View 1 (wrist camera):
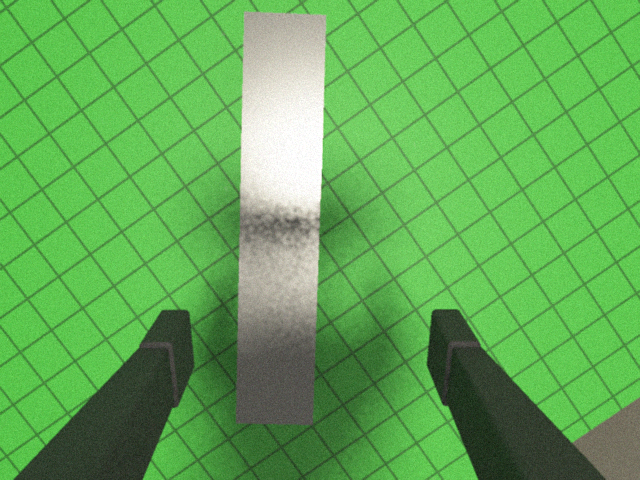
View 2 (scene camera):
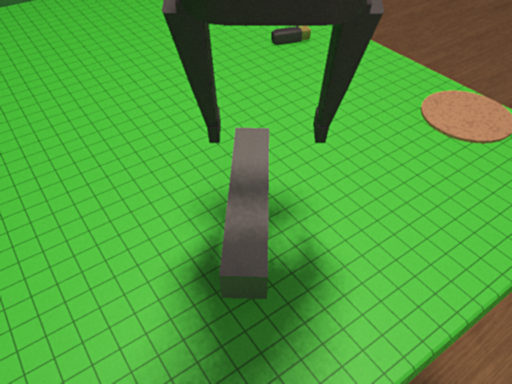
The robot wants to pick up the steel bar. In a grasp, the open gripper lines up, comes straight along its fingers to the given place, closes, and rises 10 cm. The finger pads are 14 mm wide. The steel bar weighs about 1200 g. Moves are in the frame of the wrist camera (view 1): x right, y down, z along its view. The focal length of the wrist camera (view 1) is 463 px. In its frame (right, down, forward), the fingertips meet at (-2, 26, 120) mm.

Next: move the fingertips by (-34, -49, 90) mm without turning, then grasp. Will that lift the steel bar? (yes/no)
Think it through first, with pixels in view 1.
Open fingertips: (172, 187) and (307, 187)
Their height above the table: 10 mm
Way in: a finger hits the steel bar at (319, 217).
Answer: no
